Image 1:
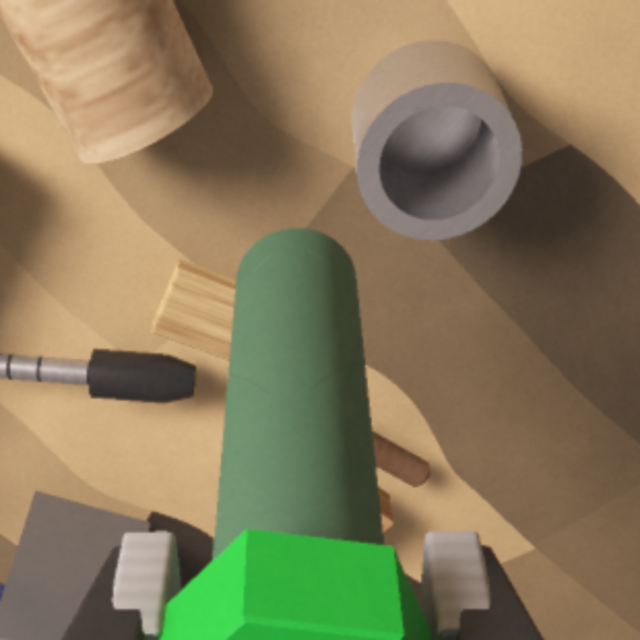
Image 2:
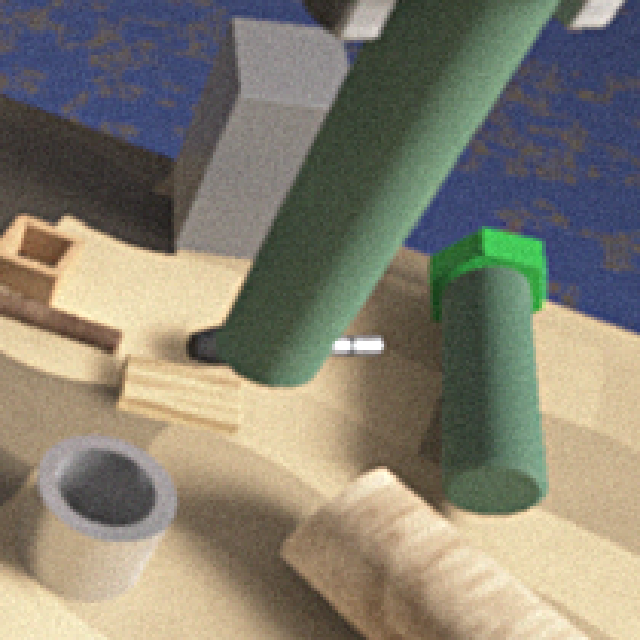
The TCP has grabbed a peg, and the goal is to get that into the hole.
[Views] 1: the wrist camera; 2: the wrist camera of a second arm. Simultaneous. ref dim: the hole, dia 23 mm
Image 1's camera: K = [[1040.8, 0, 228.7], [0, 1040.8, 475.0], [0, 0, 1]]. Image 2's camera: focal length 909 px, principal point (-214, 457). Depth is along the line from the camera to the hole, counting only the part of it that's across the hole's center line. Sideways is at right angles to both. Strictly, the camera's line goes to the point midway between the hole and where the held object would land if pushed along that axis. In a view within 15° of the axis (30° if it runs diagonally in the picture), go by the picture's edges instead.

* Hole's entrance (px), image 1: (438, 165)
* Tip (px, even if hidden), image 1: (295, 279)
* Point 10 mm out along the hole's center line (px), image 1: (444, 186)
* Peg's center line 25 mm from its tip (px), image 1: (296, 355)
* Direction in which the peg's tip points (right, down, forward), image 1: [0.05, -0.62, 0.78]
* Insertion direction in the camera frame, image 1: [0.05, -0.62, 0.78]
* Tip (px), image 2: (263, 357)
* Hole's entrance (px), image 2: (106, 486)
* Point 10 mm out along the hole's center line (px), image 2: (118, 459)
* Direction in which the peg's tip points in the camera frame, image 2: [0.00, 0.63, 0.78]
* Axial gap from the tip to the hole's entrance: 32.3 mm
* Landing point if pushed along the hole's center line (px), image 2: (207, 453)
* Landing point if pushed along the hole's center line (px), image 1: (296, 202)
